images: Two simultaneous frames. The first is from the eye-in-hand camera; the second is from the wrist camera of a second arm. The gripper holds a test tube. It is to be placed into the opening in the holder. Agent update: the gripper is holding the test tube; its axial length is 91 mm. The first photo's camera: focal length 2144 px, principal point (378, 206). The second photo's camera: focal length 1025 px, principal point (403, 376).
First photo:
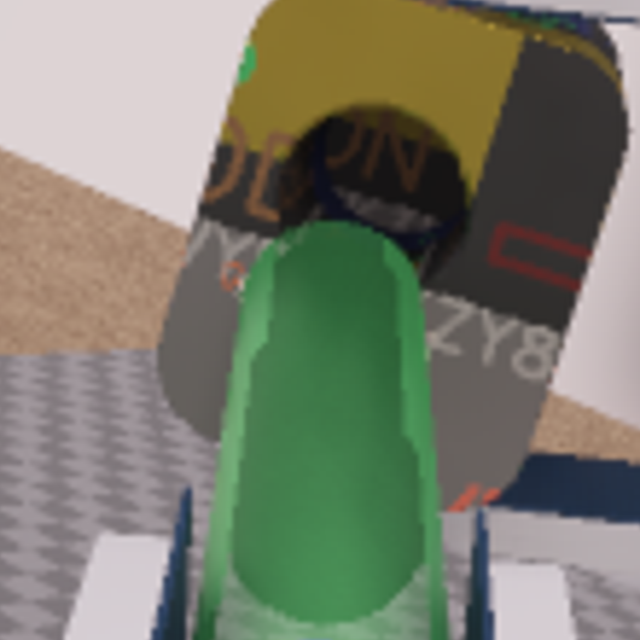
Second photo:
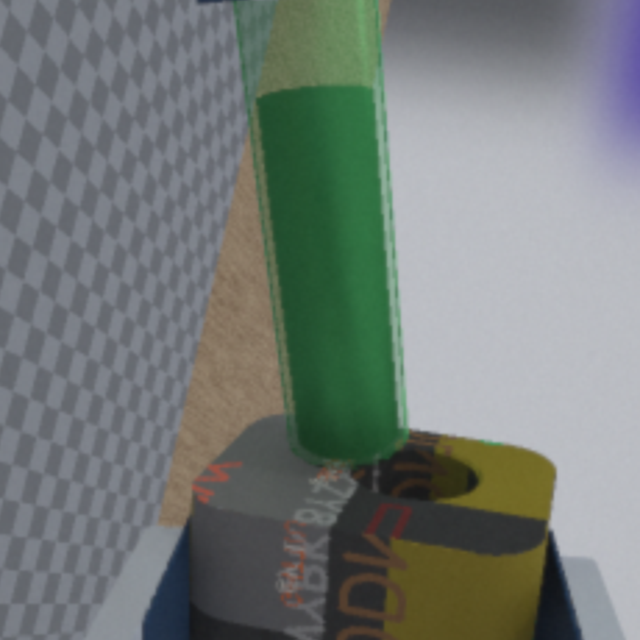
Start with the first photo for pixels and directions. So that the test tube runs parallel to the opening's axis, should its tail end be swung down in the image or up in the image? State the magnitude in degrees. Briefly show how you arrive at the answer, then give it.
Tip at (332, 303)
50 mm back along its center line: (325, 534)
If it were straight, that would be at (253, 435)
The difference has a component of 100.8 px down in the image
At about 12.82 px/mm, that's 100.8 / 12.82 = 7.9 mm
Its tail end leans asin(7.9 / 50) = 9° that way, so its tip points up in the image
=> Up, 9°
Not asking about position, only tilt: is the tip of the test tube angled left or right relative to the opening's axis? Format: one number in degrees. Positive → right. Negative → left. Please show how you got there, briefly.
Tip at (332, 303)
50 mm back along its center line: (325, 534)
If it were straight, that would be at (253, 435)
The difference has a component of 69.7 px right
At about 13.13 px/mm, that's 69.7 / 13.13 = 5.3 mm
Its tail end leans asin(5.3 / 50) = 6° that way, so its tip points left
=> -6
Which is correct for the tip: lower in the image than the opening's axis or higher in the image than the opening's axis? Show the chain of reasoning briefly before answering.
Tip at (332, 303), opening at (371, 203)
Gap along the axis ≈ 2.6 mm
Pushed straight in, it lands at (335, 298)
Its miss has a component of 95.2 px down in the image
Scale that way ≈ 9.96 px/mm
Offset = 95.2 / 9.96 = 9.6 mm
=> Lower
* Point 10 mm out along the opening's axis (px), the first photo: (360, 219)
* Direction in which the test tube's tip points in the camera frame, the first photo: [-0.01, -0.31, 0.95]
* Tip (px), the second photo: (349, 442)
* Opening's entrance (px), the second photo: (414, 470)
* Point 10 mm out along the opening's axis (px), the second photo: (420, 406)
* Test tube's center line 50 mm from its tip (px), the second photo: (315, 97)
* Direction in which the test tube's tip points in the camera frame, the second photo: [0.06, 0.90, 0.43]
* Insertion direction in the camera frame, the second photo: [-0.08, 0.95, 0.31]
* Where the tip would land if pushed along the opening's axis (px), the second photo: (348, 458)
